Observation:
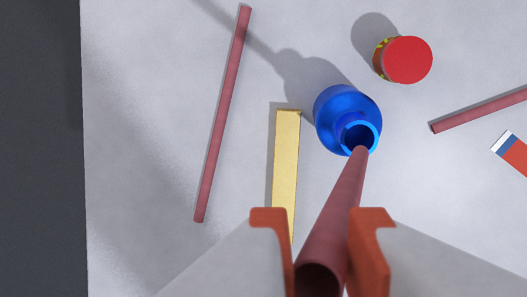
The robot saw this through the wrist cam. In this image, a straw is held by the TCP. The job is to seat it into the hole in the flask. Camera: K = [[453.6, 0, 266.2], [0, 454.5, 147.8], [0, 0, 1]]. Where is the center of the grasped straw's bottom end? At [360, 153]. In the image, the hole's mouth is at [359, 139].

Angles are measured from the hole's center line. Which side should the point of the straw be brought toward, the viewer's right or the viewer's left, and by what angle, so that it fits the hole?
The viewer's left, 10.2°
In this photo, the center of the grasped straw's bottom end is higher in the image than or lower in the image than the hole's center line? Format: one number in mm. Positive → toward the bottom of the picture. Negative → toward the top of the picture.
4
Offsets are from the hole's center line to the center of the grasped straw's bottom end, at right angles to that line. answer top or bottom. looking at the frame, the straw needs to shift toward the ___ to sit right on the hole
top
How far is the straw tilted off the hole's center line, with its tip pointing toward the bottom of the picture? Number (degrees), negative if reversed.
6.1
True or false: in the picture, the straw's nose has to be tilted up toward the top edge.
True
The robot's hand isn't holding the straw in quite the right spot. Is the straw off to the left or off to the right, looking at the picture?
It's off to the left.
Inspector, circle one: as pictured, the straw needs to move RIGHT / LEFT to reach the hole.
Right
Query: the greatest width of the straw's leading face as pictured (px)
17 px
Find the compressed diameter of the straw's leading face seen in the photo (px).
16 px
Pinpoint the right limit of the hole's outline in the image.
[374, 139]
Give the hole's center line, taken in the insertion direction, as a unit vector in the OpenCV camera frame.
[0.06, -0.21, 0.98]
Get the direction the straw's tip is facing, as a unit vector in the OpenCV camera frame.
[0.24, -0.10, 0.97]
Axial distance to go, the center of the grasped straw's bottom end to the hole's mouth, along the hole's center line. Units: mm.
Can't tell exactly from nearly end-on: about 8 to 32 mm. A side view would settle it.
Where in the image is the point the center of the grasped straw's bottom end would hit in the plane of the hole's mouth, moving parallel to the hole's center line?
[357, 147]
